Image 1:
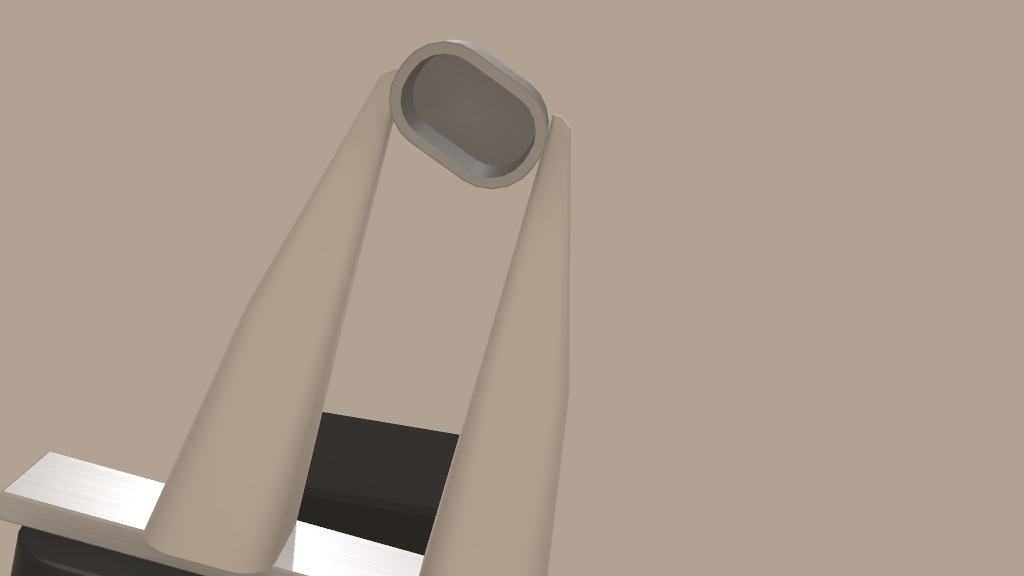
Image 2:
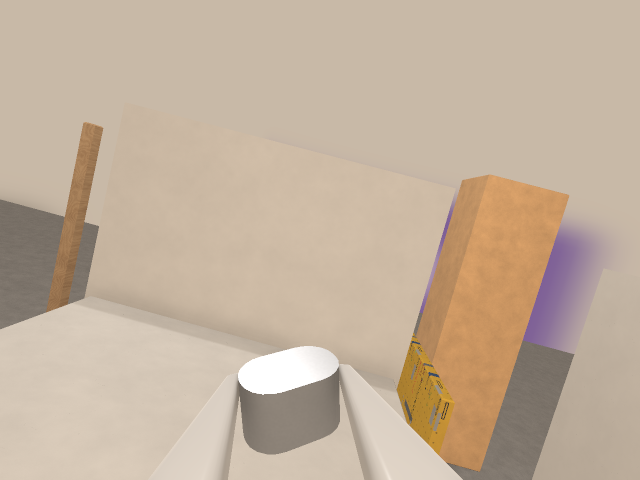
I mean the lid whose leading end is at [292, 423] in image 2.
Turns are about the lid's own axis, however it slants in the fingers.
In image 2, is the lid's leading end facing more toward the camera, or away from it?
Away
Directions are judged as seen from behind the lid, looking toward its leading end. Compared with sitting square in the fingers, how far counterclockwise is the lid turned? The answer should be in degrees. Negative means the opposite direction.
20
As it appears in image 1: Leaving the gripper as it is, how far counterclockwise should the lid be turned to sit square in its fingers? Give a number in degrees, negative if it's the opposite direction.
20
